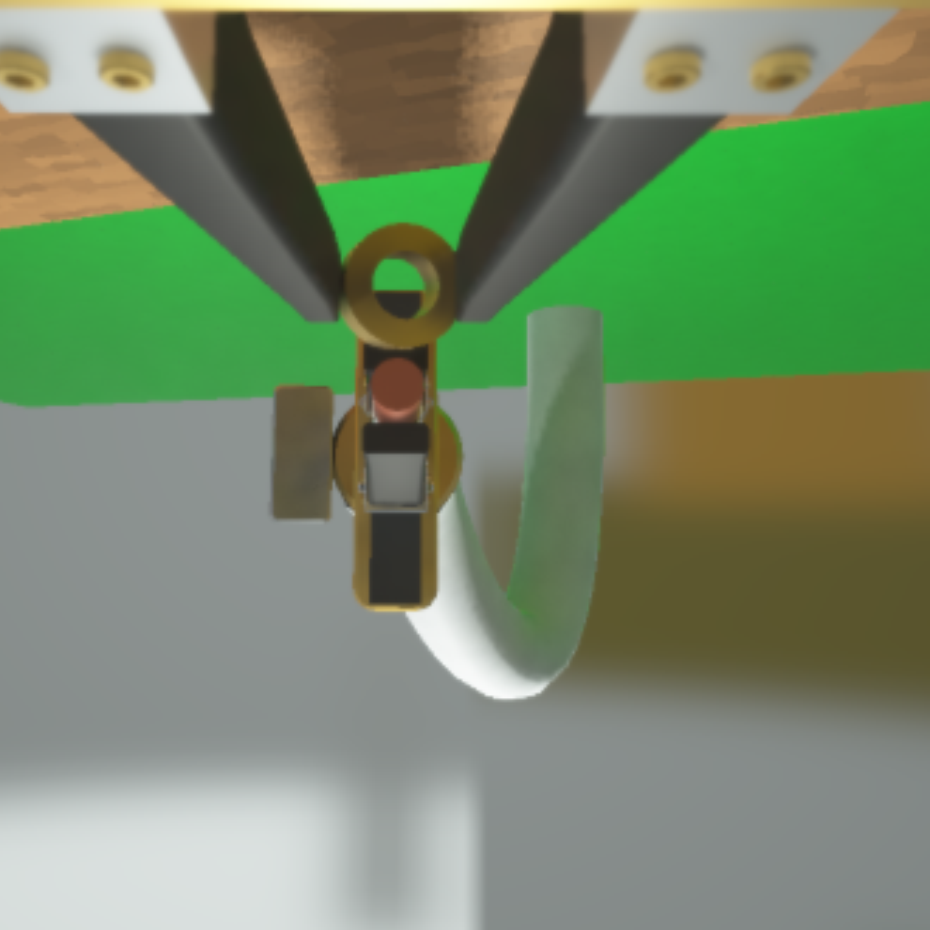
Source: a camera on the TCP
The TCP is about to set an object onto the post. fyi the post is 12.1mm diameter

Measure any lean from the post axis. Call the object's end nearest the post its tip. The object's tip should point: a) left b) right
b
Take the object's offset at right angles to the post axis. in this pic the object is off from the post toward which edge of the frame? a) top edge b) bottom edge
a
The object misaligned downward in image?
No
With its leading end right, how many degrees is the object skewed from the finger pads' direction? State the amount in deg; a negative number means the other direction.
-16
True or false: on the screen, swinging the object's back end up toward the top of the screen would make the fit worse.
False
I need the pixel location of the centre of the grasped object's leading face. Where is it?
x=393, y=290
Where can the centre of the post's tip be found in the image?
x=397, y=384
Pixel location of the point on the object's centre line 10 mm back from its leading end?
x=406, y=285
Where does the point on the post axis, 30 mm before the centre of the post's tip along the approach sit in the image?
x=397, y=358
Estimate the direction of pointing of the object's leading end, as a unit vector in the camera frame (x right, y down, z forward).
[-0.26, 0.04, 0.97]
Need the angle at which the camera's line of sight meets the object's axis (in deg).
17°
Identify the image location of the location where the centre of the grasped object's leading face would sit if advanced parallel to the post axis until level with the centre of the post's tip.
x=393, y=295
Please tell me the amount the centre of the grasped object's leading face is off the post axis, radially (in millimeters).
20.6 mm
